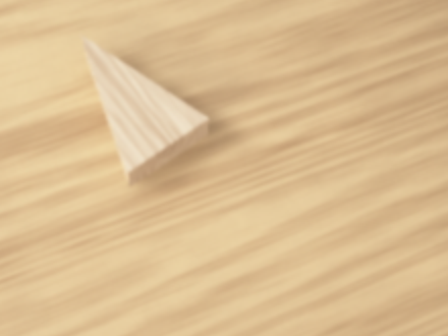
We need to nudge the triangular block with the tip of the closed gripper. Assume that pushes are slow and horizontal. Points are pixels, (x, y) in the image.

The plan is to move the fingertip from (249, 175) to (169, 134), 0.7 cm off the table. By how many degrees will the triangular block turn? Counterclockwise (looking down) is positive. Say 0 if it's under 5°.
0
